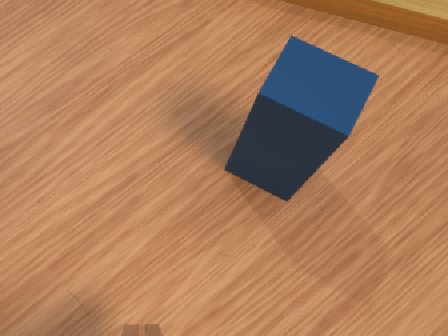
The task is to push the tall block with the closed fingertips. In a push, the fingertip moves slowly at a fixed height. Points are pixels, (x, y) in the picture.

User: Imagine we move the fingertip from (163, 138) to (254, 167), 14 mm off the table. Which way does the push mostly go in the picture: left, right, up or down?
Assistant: right

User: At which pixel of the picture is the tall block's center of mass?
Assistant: (288, 130)

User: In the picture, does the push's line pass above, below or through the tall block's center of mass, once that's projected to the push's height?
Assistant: Below it

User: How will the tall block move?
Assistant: It slides, and turns counterclockwise by about 35° (seen from above).
